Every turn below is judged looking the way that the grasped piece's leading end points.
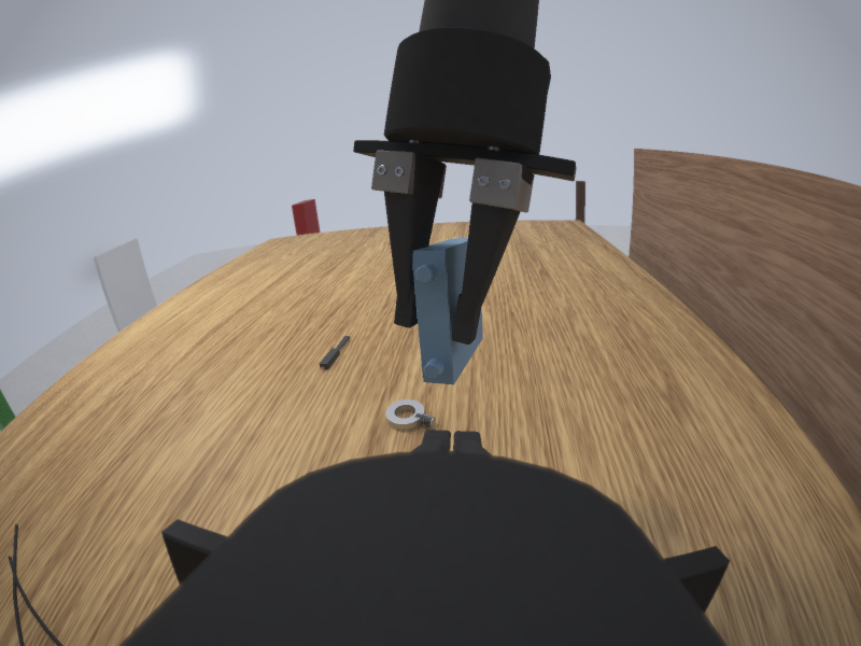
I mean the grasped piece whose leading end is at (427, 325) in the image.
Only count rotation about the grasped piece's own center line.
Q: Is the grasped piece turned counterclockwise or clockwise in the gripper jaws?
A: Clockwise
